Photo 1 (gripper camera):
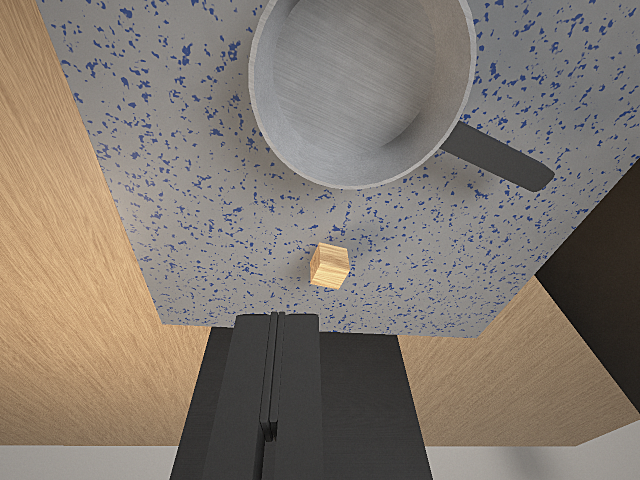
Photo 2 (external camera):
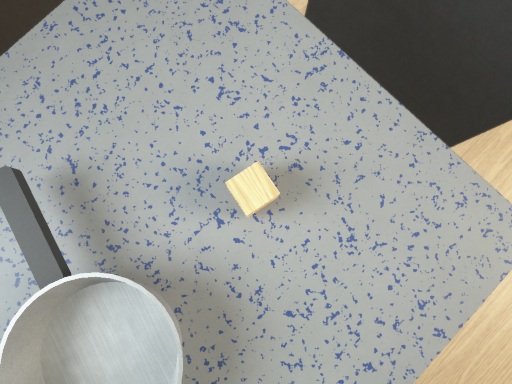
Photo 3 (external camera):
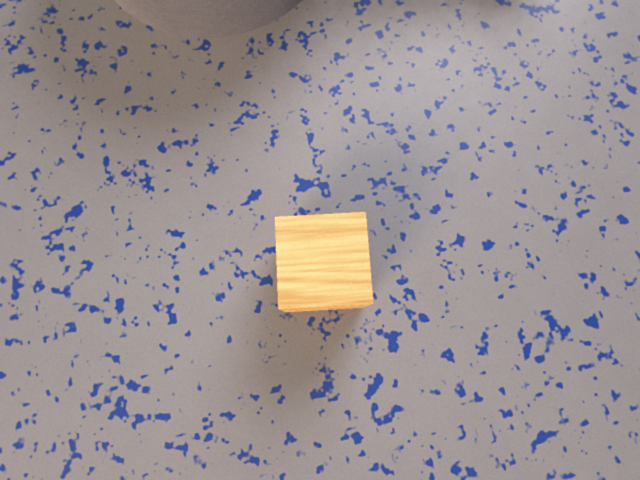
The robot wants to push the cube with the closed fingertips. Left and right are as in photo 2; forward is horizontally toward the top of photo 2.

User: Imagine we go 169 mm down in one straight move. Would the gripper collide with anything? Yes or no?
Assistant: Yes
